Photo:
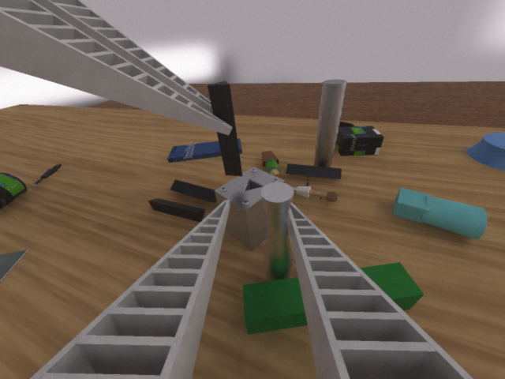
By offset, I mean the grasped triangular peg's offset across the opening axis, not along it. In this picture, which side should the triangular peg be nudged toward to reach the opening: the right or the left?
It should be nudged toward the right.
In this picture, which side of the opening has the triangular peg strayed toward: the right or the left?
It has strayed toward the left.
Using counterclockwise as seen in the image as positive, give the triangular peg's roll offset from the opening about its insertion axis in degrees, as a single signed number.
-31
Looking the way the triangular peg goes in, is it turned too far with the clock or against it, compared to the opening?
With it
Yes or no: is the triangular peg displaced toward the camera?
No
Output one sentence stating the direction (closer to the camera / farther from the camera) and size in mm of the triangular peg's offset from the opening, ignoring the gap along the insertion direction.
The triangular peg is 3 mm farther from the camera.
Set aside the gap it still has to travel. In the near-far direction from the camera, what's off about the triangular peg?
It's too far from the camera.
